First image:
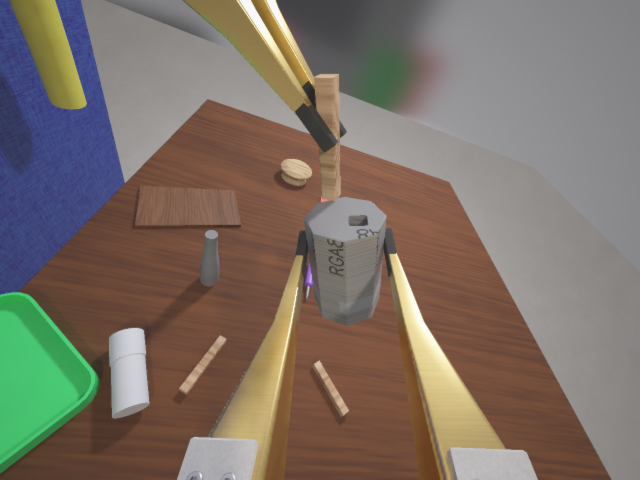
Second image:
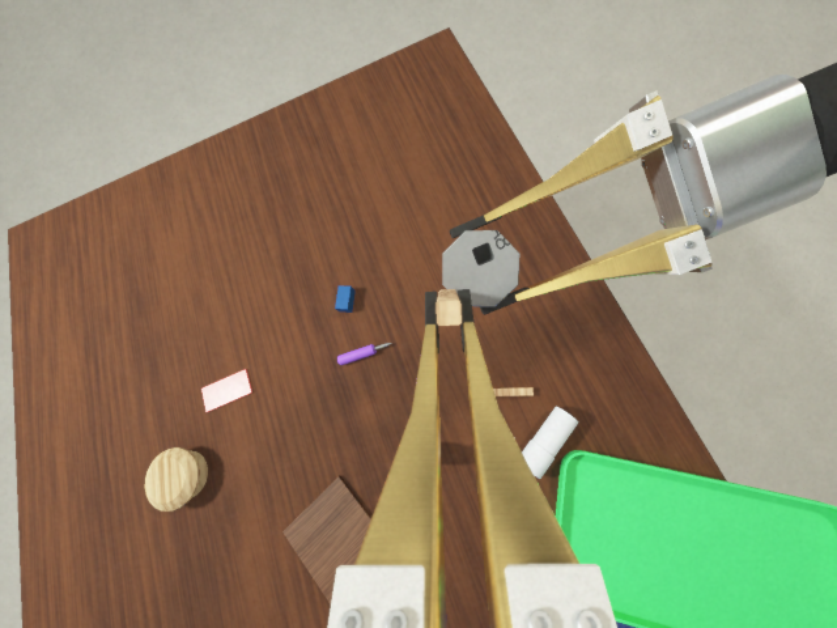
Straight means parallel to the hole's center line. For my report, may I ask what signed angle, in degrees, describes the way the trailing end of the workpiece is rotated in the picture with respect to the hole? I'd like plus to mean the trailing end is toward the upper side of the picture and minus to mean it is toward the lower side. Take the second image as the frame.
+2°

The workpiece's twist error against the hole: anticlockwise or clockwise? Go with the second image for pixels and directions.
The twist error is clockwise.

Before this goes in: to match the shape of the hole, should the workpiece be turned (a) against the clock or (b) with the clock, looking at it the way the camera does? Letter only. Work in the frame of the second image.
a

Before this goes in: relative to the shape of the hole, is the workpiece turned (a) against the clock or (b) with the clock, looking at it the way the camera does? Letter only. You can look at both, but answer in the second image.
b

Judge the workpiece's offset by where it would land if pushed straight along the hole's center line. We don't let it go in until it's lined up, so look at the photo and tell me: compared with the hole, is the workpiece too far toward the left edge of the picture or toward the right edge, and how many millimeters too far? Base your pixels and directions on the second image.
Toward the left edge, 17.3 mm

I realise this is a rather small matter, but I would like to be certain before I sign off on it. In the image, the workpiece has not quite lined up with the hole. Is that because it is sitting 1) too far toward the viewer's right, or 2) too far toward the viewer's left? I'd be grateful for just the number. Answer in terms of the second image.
2

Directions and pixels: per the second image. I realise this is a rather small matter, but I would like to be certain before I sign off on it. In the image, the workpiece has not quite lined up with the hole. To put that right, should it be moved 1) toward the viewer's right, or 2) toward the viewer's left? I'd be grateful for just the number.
1

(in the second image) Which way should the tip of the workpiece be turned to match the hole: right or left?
Right

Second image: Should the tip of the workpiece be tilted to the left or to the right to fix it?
The tip should be tilted to the right.

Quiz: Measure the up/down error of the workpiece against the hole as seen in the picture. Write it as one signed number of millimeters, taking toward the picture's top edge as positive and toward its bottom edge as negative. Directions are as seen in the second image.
-22.0 mm
